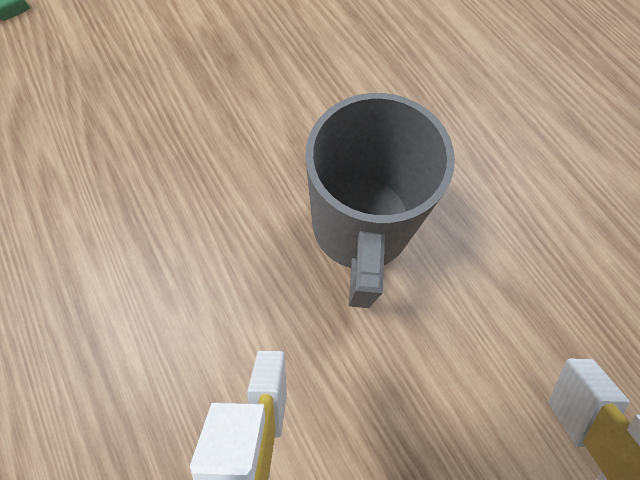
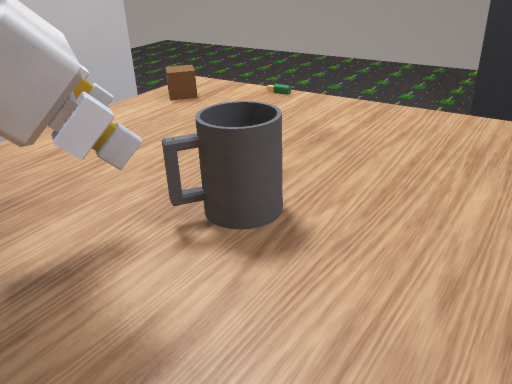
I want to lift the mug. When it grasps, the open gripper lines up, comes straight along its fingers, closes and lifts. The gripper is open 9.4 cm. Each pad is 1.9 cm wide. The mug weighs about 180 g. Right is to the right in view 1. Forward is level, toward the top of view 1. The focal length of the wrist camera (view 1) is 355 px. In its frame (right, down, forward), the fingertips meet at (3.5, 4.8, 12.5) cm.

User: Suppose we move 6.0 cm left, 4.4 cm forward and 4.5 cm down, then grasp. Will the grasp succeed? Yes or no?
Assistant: No

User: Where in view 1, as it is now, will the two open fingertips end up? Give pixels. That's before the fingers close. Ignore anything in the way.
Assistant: (180, 277) and (364, 281)

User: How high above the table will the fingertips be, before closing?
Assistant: 5.0 cm
